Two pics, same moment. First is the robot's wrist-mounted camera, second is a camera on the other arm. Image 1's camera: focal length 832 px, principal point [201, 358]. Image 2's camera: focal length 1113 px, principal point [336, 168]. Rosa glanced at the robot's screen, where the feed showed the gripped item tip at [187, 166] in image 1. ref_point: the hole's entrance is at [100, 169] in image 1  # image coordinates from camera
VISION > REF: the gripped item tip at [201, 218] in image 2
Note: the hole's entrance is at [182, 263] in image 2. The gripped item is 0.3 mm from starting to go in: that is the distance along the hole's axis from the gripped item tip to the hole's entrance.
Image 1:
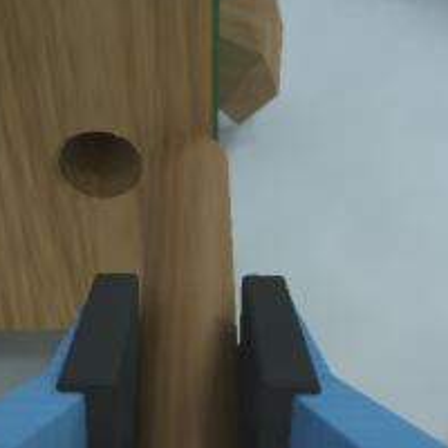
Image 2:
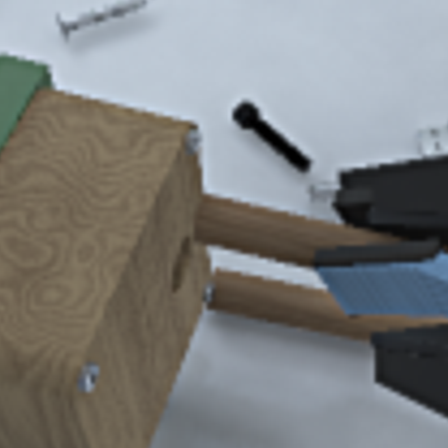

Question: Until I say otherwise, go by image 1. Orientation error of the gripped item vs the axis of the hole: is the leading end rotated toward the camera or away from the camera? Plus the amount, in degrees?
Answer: away, 1 deg
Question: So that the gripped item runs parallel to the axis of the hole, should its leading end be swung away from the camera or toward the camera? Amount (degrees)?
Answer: toward, 1 deg
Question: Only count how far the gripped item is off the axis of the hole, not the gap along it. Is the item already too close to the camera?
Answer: Yes
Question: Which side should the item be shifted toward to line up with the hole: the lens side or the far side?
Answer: the far side
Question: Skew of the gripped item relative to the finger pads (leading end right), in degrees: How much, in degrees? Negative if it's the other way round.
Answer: -1
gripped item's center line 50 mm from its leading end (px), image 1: [188, 414]
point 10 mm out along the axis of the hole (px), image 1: [95, 210]
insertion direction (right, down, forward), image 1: [0.00, -0.78, 0.62]
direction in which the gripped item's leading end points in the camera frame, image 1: [-0.01, -0.78, 0.63]
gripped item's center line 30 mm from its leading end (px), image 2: [309, 243]
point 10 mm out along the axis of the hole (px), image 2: [218, 273]
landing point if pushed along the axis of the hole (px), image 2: [200, 217]
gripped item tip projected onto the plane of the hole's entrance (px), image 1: [187, 165]
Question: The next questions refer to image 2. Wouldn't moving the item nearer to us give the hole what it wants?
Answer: Yes
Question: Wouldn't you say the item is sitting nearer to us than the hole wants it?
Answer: No
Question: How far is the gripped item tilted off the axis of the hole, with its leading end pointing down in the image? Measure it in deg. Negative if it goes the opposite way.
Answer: +1
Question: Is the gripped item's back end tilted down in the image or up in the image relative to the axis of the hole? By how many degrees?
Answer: up, 1 deg
